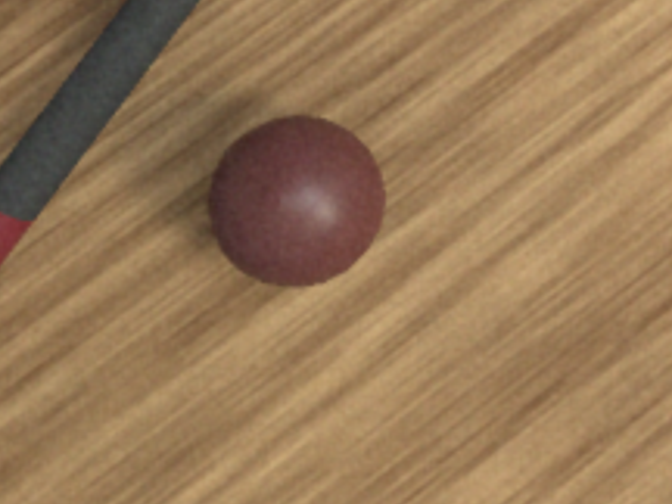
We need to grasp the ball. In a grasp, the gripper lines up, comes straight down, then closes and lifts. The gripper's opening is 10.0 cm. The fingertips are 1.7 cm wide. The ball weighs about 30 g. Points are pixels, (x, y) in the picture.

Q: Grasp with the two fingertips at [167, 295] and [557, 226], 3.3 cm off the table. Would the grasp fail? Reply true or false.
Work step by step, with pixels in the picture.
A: Way in: clear.
The fingers overlap it by 1.0 cm from their tips.
They meet a corner or a slope.
That's too steep for friction to hold.
Answer: true
